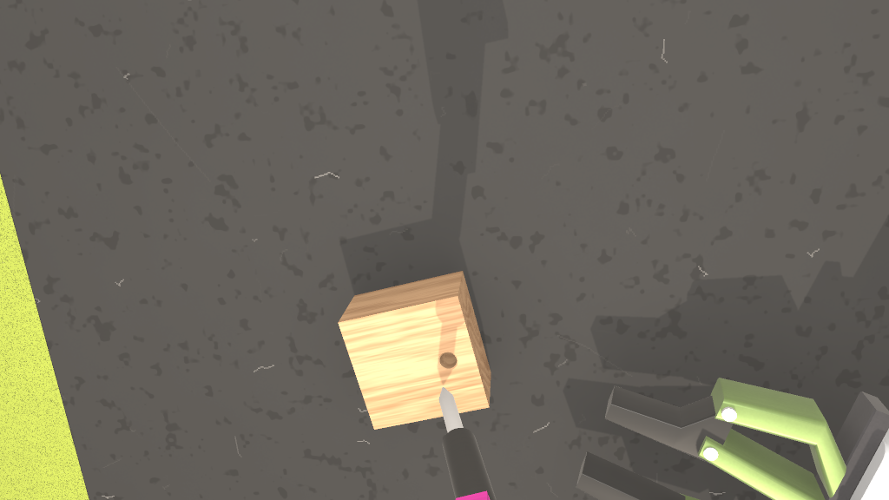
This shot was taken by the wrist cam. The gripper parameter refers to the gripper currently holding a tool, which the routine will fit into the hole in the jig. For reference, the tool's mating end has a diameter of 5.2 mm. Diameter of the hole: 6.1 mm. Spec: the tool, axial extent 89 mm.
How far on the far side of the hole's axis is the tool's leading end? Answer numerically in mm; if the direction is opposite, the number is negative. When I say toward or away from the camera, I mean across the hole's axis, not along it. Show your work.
Tip at (443, 387), hole at (448, 361)
Gap along the axis ≈ 1.2 mm
Pushed straight in, it lands at (443, 386)
Its miss has a component of 25.5 px away from the camera
Scale that way ≈ 2.55 px/mm
Offset = 25.5 / 2.55 = 10.0 mm
So: 10.0

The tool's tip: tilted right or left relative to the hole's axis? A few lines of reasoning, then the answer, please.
Tip at (443, 387)
50 mm back along its center line: (468, 475)
If it were straight, that would be at (426, 475)
The difference has a component of 41.5 px right
At about 3.57 px/mm, that's 41.5 / 3.57 = 11.6 mm
Its rear end leans asin(11.6 / 50) = 13° that way, so its tip points left
So: Left

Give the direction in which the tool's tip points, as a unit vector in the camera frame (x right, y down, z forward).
[-0.15, -0.30, 0.94]
